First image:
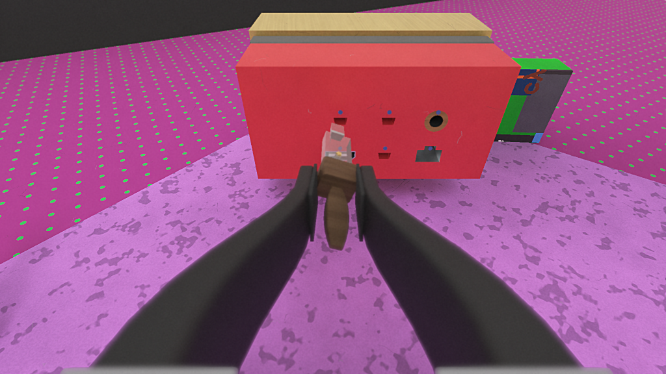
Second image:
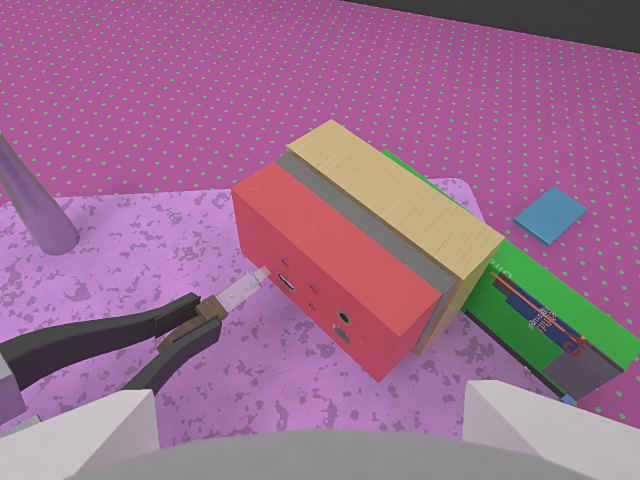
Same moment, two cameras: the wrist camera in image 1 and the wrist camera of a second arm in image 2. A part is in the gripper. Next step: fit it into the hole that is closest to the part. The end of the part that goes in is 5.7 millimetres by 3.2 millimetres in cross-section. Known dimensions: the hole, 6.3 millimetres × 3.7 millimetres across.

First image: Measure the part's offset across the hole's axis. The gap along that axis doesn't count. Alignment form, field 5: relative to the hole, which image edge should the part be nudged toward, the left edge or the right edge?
Right edge

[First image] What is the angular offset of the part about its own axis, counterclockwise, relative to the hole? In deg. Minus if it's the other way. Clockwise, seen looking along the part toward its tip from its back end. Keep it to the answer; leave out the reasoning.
-20

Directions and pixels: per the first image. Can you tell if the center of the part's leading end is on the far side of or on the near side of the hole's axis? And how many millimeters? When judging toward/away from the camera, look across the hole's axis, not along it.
3.0 mm to the near side

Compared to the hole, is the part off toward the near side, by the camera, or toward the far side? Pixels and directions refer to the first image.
Toward the near side, 3.0 mm.
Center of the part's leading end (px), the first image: (336, 127)
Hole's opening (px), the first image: (340, 121)
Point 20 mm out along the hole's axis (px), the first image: (340, 145)
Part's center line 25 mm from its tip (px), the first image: (336, 161)
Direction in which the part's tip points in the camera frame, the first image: [0.00, -0.65, 0.76]
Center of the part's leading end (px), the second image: (267, 270)
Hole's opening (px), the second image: (285, 263)
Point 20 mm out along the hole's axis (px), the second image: (256, 285)
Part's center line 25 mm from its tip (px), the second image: (229, 298)
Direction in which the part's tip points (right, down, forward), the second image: [0.71, -0.54, 0.45]
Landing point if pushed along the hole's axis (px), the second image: (283, 258)
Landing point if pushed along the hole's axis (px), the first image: (336, 115)

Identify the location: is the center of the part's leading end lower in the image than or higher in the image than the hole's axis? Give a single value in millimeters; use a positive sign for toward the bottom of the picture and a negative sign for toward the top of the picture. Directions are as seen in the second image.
-3.0
